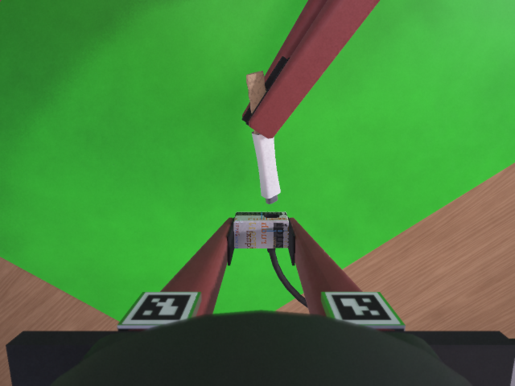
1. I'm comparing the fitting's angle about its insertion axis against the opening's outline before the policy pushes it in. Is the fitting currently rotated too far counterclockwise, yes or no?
Yes.

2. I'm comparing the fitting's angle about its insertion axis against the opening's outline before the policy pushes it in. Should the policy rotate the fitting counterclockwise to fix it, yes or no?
No.

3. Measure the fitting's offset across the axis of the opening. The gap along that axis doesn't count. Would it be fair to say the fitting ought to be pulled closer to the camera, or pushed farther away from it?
pulled

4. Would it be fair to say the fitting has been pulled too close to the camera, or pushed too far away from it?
pushed

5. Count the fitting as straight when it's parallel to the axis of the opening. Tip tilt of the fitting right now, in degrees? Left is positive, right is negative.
-7.1°

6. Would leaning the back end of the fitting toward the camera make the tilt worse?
Yes

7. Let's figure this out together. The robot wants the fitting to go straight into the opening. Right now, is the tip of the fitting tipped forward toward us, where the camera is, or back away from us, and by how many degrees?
Back away from us, 13.9 degrees.

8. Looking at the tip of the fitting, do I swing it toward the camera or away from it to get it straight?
Toward
